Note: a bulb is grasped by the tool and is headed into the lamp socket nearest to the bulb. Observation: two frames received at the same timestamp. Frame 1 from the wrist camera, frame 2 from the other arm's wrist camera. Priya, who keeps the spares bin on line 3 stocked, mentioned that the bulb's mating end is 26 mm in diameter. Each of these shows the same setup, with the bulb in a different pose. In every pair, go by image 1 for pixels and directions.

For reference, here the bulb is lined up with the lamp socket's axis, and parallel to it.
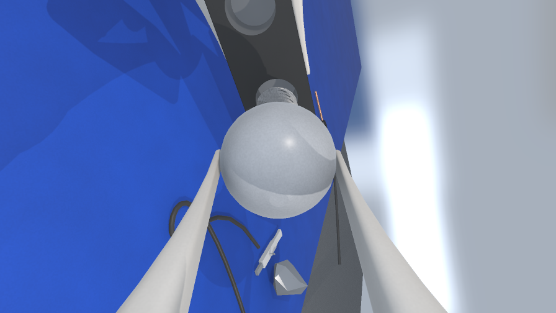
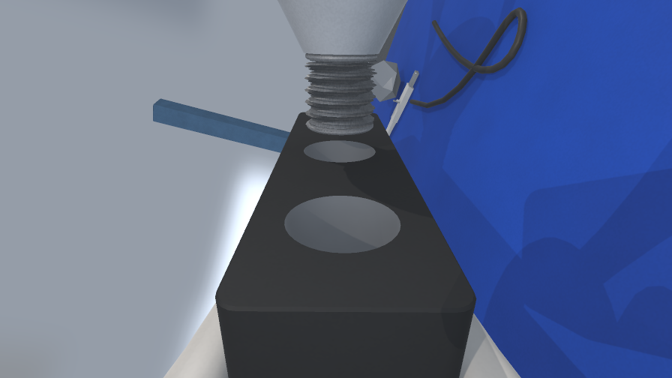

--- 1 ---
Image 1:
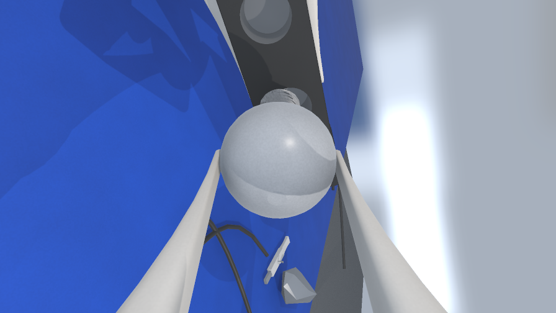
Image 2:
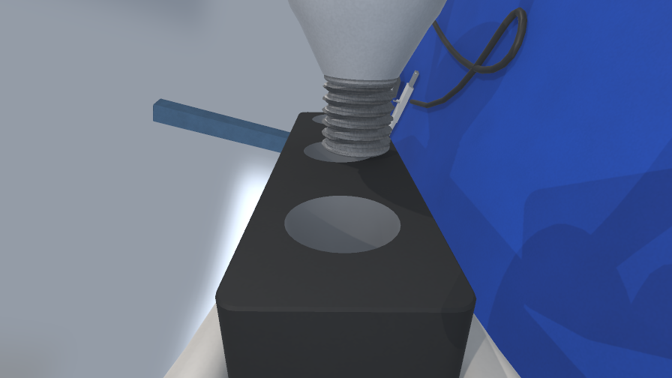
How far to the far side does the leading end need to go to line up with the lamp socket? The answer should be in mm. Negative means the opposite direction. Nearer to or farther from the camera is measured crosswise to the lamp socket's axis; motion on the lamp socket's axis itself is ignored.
2.3

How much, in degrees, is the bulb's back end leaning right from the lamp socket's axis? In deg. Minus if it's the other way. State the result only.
-2

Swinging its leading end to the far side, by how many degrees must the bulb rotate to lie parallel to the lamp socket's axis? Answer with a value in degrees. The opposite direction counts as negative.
-2

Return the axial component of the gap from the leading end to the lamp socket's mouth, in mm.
2.6
